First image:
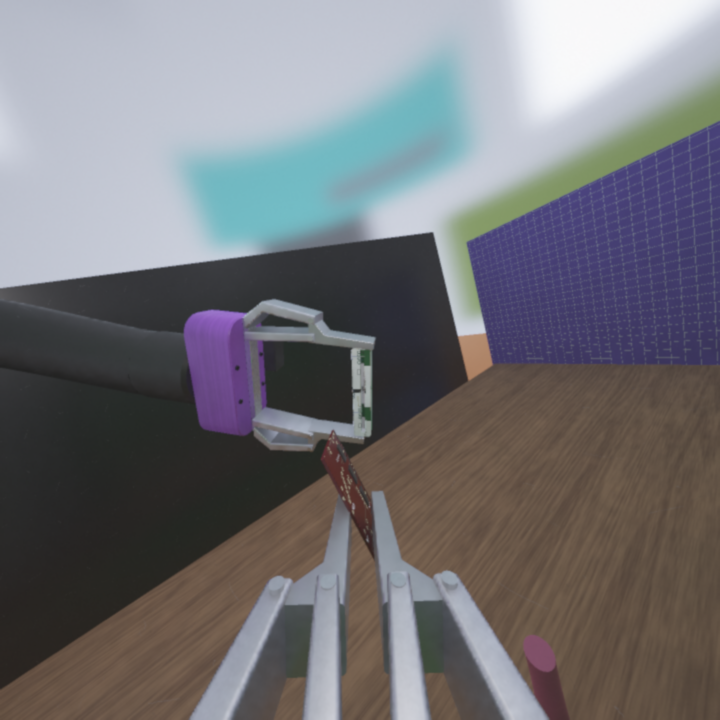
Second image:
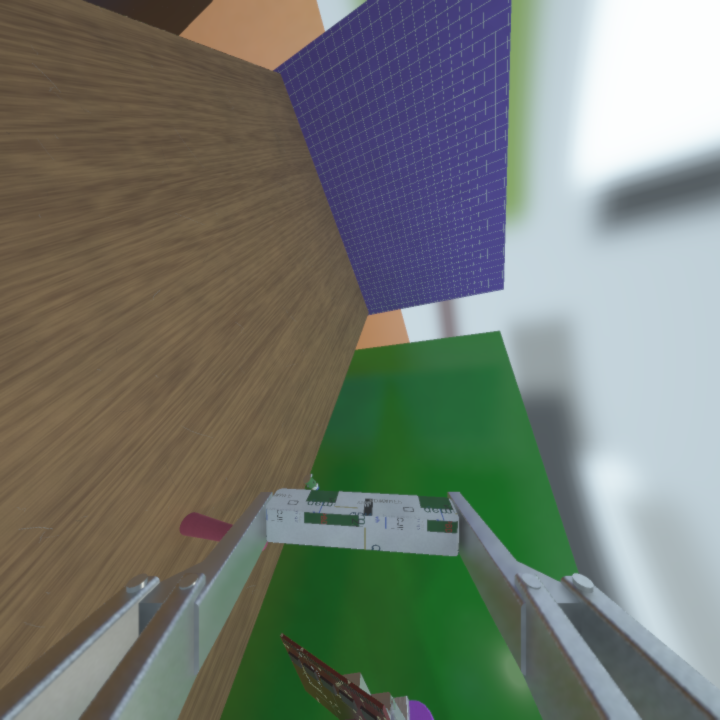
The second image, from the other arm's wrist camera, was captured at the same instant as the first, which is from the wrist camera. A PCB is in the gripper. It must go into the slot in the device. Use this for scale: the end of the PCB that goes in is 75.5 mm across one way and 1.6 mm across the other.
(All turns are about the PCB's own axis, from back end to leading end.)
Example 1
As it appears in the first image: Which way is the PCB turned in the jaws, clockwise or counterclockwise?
Counterclockwise
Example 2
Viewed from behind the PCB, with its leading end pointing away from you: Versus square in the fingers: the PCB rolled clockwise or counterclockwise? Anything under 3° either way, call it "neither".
Counterclockwise
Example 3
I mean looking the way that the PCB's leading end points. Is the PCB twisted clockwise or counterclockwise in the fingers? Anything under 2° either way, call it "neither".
Counterclockwise
